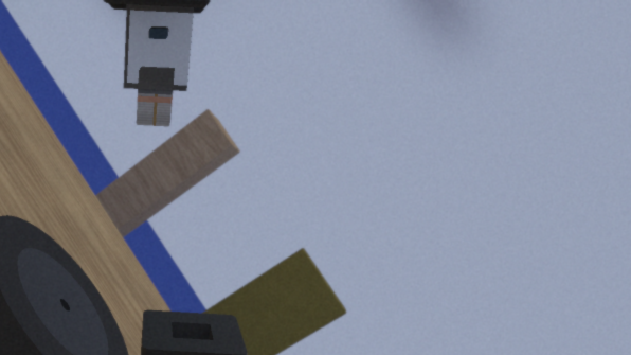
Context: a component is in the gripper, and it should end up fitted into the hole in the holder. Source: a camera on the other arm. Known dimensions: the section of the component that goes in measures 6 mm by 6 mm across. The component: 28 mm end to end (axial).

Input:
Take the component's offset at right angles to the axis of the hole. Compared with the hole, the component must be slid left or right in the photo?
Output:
Right
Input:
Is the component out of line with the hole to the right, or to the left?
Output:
left
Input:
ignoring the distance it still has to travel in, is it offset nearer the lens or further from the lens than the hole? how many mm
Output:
further from the lens, 20.5 mm
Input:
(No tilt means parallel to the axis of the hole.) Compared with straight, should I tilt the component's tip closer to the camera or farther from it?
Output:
Closer to the camera.
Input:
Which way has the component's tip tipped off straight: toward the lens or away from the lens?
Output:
Away from the lens, by 5.2°.
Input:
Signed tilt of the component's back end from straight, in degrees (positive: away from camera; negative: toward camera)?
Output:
-5.2°
